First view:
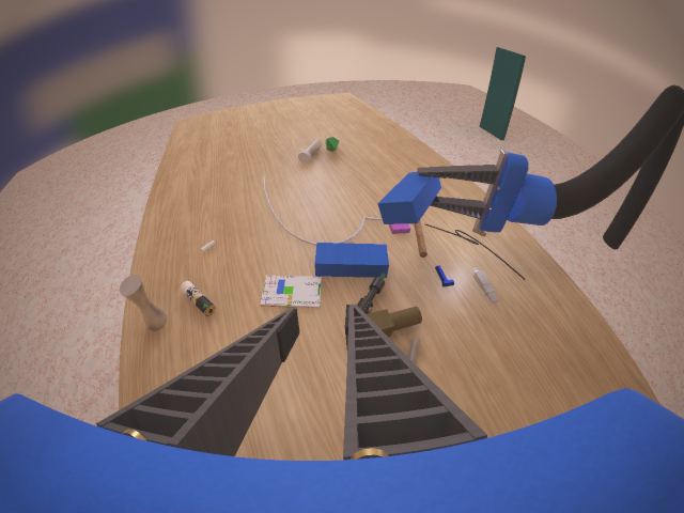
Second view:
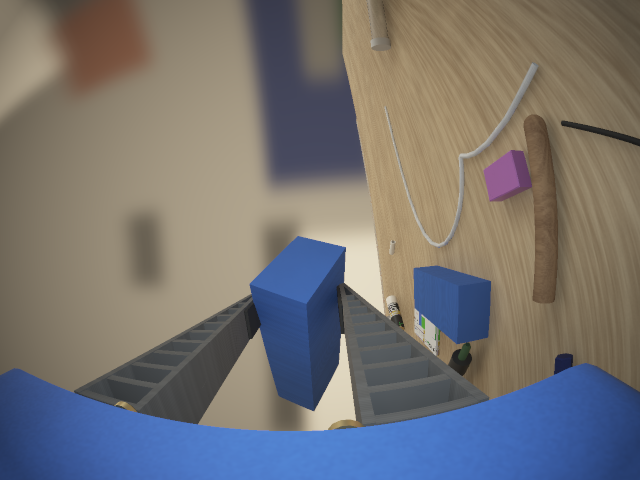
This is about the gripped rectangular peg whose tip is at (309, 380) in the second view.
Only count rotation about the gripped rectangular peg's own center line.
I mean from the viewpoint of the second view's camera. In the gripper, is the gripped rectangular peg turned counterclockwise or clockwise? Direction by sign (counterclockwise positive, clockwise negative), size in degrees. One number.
-26

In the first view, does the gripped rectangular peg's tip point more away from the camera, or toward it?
toward
